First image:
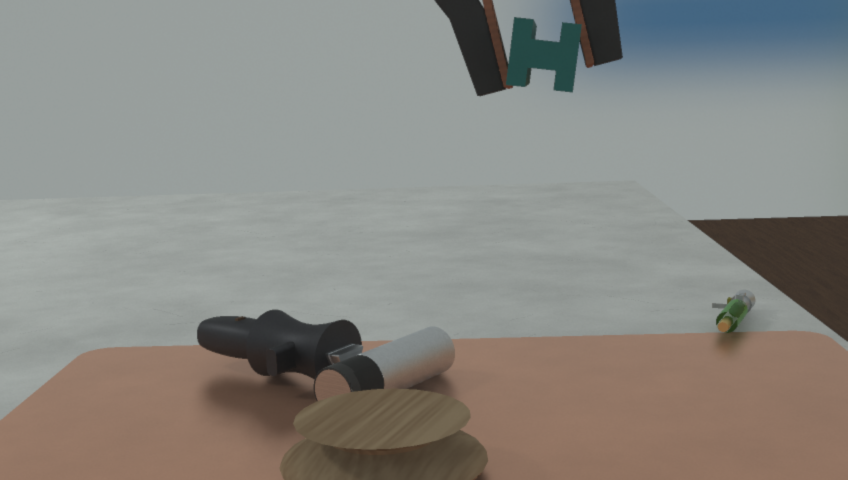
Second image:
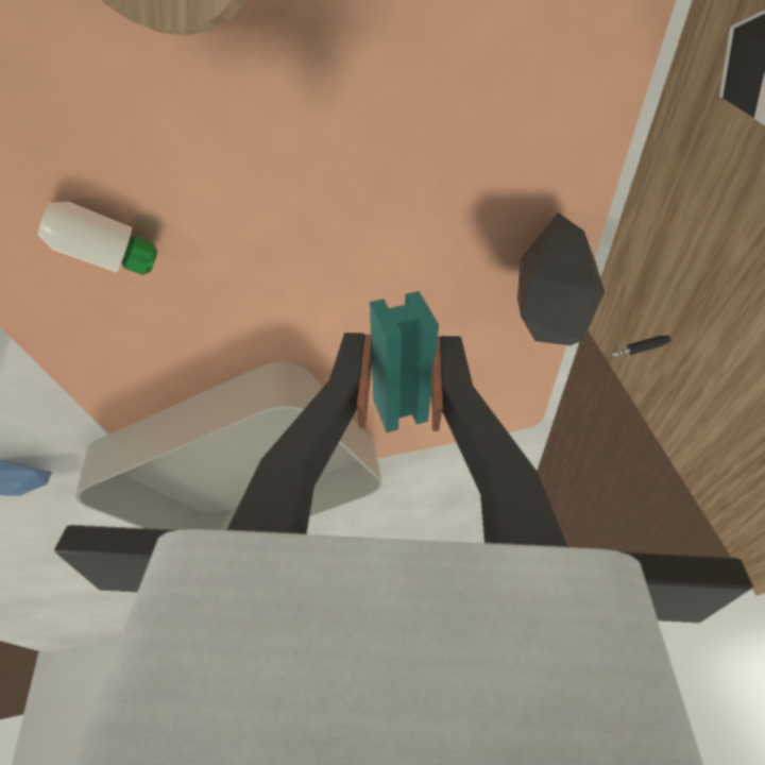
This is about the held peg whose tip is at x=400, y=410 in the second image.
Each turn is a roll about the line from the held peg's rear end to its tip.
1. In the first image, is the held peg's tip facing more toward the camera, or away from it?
Toward

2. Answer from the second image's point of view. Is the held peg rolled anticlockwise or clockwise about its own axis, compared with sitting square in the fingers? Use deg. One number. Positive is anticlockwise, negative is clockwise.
21
